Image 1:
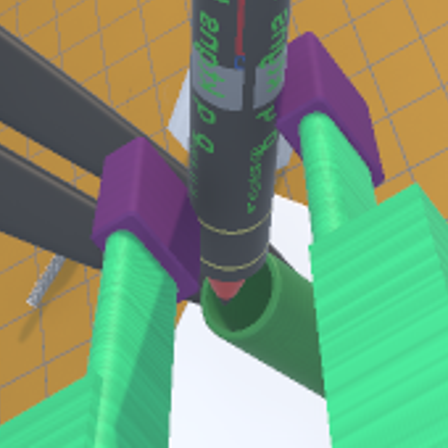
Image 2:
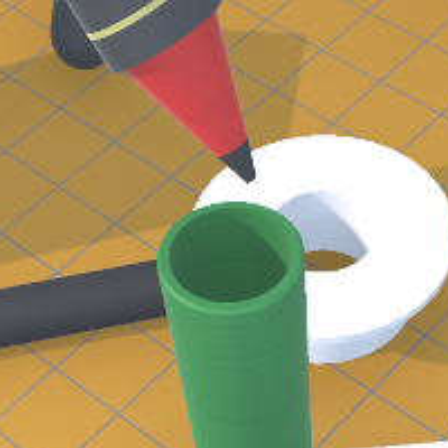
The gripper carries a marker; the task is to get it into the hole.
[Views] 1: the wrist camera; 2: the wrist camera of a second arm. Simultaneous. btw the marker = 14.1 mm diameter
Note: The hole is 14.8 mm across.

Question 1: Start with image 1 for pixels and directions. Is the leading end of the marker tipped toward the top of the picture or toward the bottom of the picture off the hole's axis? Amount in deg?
Down, 27°
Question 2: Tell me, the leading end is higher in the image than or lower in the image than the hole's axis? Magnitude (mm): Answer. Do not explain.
Lower, 2.9 mm
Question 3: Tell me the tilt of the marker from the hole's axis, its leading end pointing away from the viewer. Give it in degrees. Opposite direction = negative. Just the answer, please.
22
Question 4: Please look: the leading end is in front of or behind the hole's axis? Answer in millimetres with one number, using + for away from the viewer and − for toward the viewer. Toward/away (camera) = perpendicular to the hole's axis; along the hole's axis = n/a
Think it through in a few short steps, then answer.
Image 1: leading end at [225, 301], hole at [238, 290]
Image 2: leading end at [251, 179], hole at [230, 254]
Let g be the gap along the axis, d the offset away from image 1's camera, and s the offset downward in image 1
s ≈ 2.9 mm
In image 1 it looks 1.2 mm out along the axis: 0.6 g + 0.8 d - 0.01 s = 1.2
In image 2 it looks 7.9 mm out along the axis: 0.68 g - 0.73 d - 0.09 s = 7.9
Solving: g = 7.6 mm, d = -4.1 mm
=> -4.1
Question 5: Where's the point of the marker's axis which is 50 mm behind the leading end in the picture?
[234, 125]
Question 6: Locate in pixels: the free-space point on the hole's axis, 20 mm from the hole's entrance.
[181, 253]
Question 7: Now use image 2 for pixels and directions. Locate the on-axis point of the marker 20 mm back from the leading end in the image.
[155, 15]
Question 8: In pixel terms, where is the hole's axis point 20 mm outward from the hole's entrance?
[214, 119]
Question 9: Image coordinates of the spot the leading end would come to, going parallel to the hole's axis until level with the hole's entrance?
[255, 227]
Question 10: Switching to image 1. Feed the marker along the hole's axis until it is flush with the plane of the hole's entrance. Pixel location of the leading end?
[246, 314]
